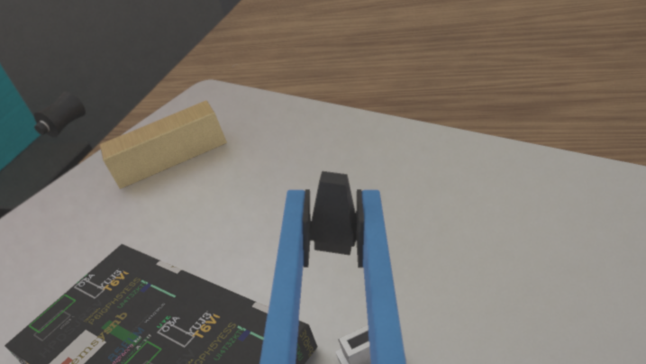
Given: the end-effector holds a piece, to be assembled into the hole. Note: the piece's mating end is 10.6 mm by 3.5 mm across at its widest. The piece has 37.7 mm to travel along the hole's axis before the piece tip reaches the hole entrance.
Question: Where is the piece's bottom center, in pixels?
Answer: [333, 248]
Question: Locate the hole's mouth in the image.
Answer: [364, 337]
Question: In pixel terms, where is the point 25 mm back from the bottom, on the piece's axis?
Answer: [333, 189]
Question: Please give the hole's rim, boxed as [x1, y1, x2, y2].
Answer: [346, 325, 382, 349]
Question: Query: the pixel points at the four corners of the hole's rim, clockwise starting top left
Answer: [346, 340], [377, 325], [382, 334], [351, 349]
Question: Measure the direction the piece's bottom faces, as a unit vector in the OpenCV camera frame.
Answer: [0.01, 0.64, 0.76]
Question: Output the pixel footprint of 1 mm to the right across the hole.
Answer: 3.1
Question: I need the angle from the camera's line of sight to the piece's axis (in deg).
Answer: 37°
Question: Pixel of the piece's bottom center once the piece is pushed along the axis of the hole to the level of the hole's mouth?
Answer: [358, 329]
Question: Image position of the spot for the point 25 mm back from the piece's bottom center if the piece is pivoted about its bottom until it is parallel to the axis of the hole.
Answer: [311, 180]
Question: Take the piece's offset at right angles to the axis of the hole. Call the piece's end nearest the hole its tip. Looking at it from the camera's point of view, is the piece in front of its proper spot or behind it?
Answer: behind
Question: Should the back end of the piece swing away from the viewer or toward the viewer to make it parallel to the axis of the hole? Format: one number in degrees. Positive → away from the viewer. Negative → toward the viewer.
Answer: +12
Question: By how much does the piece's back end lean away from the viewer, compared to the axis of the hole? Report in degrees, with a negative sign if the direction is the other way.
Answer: -12
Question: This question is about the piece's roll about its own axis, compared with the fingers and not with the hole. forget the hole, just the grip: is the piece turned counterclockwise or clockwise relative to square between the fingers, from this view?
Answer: clockwise
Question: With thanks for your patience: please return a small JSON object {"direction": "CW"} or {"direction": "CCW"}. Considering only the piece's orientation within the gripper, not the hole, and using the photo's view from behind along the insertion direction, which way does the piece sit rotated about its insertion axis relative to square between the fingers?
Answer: {"direction": "CW"}
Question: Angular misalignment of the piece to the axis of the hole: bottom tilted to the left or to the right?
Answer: left
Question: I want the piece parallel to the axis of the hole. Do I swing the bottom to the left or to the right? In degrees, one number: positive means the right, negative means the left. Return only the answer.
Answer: +11
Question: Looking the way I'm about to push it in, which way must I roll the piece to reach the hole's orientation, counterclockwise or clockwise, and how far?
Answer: Counterclockwise, 34°.
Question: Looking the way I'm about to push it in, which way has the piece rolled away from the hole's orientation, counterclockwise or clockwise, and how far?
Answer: Clockwise, 34°.
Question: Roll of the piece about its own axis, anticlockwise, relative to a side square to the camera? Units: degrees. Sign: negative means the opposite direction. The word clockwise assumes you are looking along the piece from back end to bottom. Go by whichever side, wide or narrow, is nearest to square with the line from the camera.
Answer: -10
